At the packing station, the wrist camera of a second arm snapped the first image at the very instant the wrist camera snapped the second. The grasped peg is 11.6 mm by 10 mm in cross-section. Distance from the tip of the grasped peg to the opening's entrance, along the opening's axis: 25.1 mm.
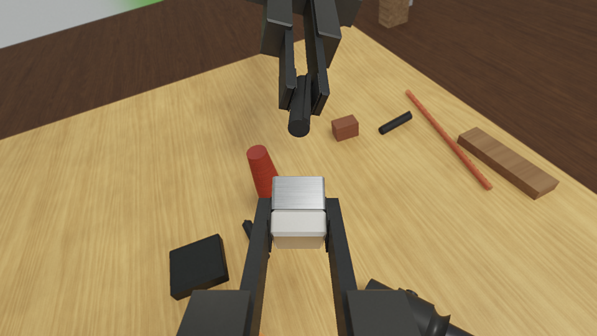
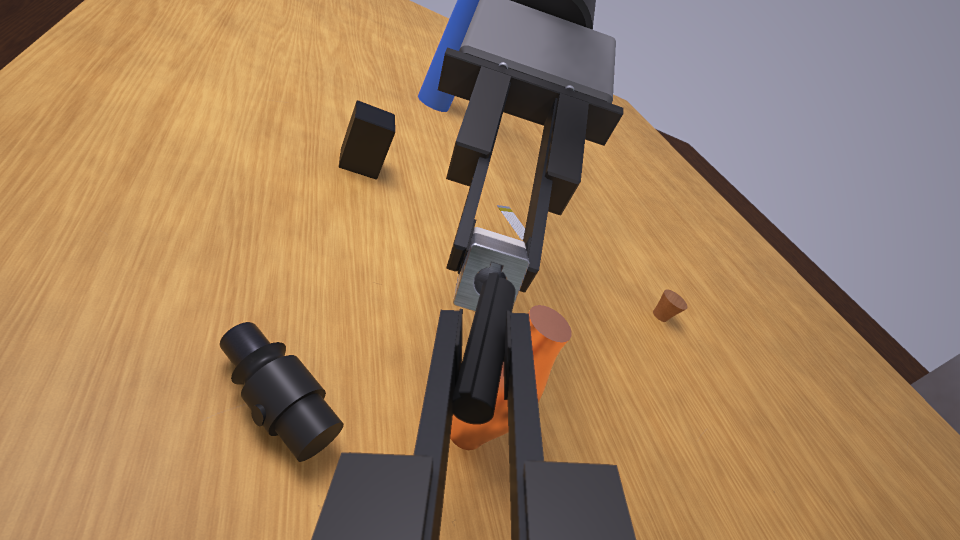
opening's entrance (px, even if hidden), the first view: (298, 187)
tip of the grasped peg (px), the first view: (298, 128)
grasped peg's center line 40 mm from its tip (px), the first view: (302, 85)
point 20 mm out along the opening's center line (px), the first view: (298, 147)
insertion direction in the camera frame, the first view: [0.00, 0.89, -0.45]
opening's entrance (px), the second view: (490, 283)
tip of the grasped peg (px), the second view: (498, 290)
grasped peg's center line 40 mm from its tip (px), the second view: (474, 401)
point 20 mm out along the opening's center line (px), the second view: (490, 306)
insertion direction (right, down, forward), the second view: [0.02, -0.33, 0.94]
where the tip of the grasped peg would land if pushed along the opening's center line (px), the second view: (497, 262)
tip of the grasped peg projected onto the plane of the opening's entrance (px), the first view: (298, 179)

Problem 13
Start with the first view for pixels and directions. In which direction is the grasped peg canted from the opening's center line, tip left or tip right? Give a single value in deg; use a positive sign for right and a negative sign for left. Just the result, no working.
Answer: -3.0

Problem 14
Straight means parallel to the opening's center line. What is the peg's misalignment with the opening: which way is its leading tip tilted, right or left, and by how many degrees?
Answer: Left, 3.0 degrees

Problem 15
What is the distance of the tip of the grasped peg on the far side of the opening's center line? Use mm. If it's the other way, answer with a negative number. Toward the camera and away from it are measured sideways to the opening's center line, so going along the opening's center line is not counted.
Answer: -8

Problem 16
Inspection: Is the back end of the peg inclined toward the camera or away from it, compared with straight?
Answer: The back end is inclined 20.1° away from the camera.

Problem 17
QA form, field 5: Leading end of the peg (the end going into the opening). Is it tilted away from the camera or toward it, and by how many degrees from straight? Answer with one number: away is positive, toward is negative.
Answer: -20.1°

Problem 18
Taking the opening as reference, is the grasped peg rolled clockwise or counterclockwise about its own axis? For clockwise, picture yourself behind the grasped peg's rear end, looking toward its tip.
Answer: counterclockwise

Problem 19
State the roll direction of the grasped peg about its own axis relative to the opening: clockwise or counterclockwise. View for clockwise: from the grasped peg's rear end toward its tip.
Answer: counterclockwise
